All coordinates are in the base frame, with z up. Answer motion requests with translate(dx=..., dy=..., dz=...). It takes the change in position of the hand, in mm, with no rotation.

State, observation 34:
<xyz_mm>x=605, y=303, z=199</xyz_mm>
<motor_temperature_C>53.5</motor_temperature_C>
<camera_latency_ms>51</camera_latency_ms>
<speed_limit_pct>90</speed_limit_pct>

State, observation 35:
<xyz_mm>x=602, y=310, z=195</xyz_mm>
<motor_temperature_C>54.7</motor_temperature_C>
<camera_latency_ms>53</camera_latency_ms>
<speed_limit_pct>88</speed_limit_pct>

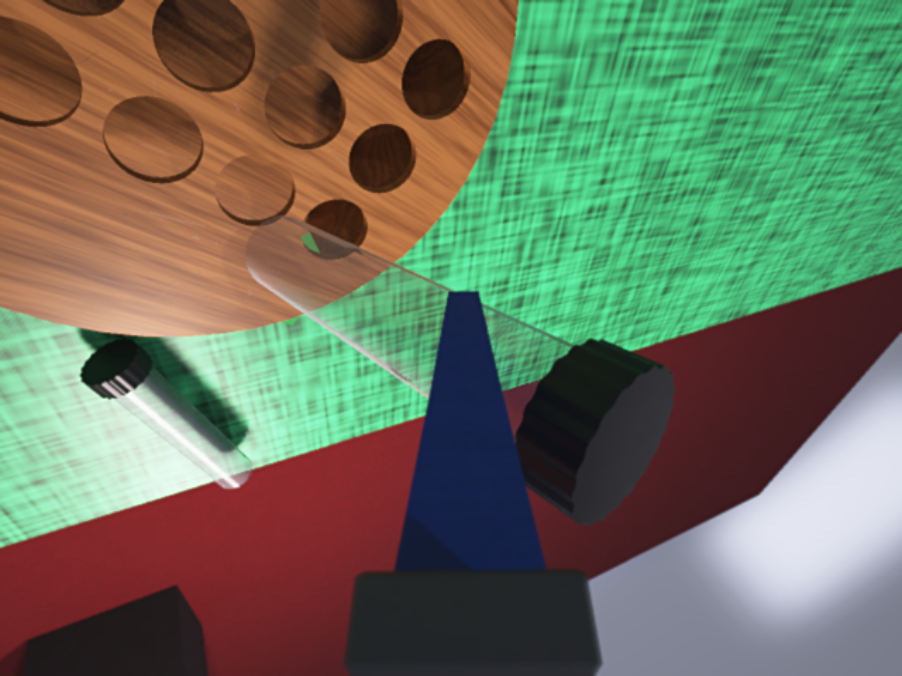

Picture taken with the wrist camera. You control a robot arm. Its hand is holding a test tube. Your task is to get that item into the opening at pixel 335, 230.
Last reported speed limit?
88%
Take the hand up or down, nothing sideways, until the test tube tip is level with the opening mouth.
translate(dx=0, dy=0, dz=-28)
